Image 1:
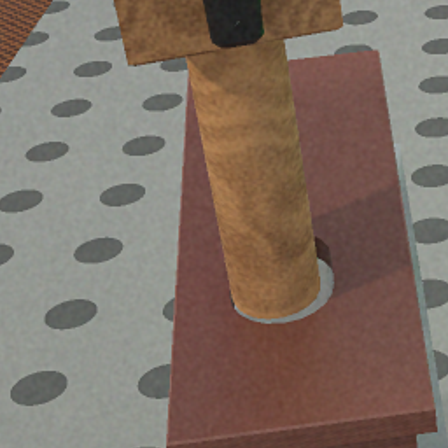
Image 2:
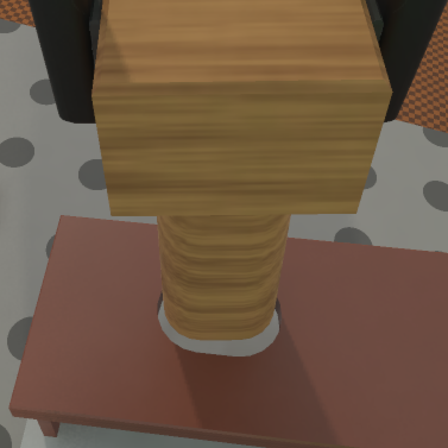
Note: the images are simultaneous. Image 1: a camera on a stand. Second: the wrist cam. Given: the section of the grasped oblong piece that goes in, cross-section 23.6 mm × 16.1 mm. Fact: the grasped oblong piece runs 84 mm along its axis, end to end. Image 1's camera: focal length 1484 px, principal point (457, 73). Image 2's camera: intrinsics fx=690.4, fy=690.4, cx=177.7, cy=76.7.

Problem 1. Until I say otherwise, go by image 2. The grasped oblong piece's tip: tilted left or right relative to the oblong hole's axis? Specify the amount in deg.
1.0 deg right
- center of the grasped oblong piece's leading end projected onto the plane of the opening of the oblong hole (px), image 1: (273, 277)
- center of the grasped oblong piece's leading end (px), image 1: (273, 275)
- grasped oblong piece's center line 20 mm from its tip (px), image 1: (258, 188)
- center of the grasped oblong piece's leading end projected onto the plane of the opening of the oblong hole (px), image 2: (218, 303)
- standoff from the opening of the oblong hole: 0 mm
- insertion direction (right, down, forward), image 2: [0.00, 0.69, 0.72]
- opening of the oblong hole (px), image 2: (219, 310)
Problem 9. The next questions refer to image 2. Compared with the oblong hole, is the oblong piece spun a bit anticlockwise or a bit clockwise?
anticlockwise
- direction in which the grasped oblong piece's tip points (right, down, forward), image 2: [0.02, 0.70, 0.72]
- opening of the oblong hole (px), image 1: (281, 275)
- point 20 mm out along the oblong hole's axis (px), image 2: (223, 263)
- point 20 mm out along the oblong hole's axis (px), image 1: (267, 187)
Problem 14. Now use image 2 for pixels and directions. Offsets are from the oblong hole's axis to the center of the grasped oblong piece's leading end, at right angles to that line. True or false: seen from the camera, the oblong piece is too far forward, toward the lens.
False
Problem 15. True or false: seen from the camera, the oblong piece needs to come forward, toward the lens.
True
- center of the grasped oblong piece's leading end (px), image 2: (218, 303)
